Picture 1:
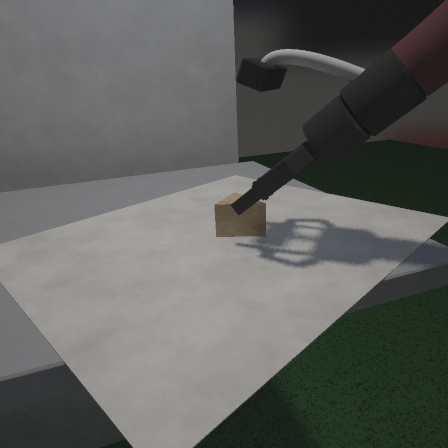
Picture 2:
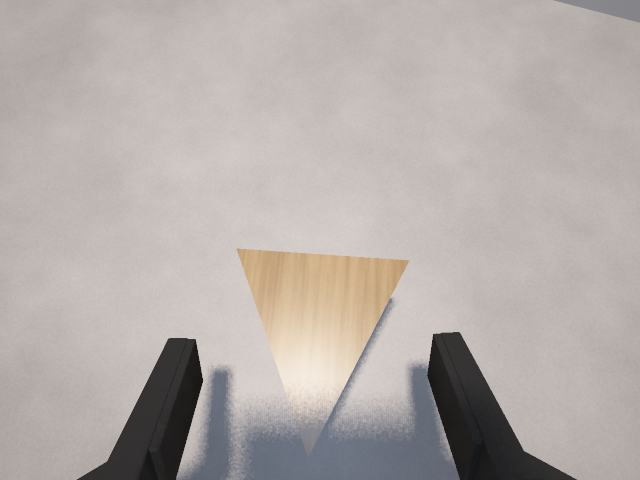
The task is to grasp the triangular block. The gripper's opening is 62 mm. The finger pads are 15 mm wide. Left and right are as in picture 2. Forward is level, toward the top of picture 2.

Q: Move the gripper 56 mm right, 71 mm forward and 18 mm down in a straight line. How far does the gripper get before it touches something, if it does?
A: About 22 mm
